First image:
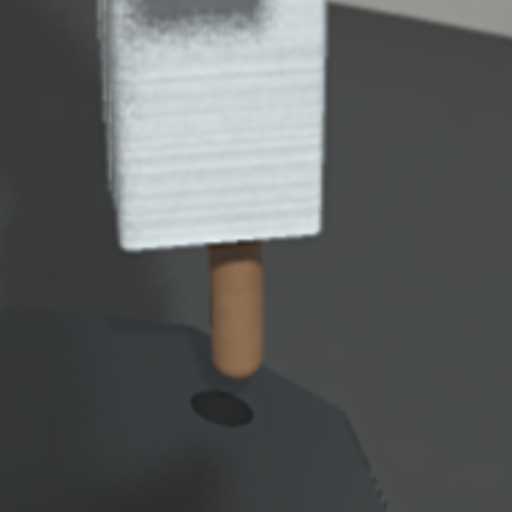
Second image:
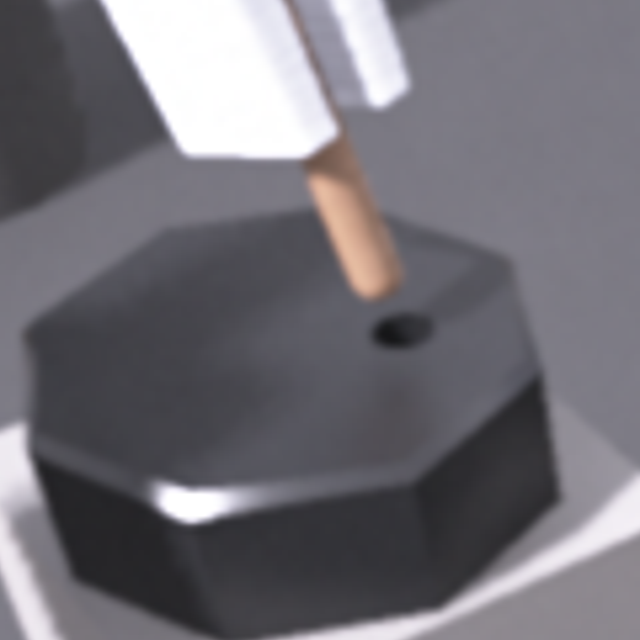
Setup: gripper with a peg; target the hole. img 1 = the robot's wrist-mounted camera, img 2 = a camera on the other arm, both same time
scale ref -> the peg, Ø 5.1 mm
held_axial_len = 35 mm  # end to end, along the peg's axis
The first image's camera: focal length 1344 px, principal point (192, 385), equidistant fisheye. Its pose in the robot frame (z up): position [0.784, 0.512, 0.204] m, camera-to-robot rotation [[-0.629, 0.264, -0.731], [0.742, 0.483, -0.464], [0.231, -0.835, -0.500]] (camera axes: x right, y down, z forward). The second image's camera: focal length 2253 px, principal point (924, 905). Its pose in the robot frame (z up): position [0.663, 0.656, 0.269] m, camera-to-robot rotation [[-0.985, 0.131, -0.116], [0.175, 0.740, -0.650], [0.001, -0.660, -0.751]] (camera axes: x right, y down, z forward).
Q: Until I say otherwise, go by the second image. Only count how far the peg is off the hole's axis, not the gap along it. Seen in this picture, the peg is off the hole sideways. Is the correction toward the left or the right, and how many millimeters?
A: Toward the right, 1 mm
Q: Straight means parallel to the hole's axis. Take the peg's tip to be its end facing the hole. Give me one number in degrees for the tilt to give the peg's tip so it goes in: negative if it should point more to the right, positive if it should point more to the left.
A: +10°
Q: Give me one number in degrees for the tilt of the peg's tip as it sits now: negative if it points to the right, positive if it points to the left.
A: -10°
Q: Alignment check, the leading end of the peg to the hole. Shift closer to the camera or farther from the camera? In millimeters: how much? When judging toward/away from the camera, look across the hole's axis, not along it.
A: farther, 1 mm
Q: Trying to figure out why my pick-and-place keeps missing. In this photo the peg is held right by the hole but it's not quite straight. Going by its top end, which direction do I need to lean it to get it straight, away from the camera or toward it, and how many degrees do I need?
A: Toward the camera, 11°
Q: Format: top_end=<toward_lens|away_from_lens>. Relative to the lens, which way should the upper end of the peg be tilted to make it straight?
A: top_end=toward_lens
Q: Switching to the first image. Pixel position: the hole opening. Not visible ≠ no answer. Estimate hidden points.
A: (222, 408)
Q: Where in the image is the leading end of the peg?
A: (237, 375)
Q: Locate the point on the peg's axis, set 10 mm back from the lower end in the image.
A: (235, 287)
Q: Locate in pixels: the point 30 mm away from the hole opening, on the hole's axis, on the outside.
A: (300, 140)
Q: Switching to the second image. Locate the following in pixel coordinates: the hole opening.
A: (402, 331)
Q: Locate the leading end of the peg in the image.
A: (385, 296)
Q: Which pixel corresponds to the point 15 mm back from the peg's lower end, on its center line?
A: (327, 156)
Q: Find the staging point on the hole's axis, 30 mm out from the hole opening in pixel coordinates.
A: (346, 58)
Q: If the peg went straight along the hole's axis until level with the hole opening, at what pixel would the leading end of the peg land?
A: (394, 338)
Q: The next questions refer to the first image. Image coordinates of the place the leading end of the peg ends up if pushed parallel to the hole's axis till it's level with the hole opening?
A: (225, 416)
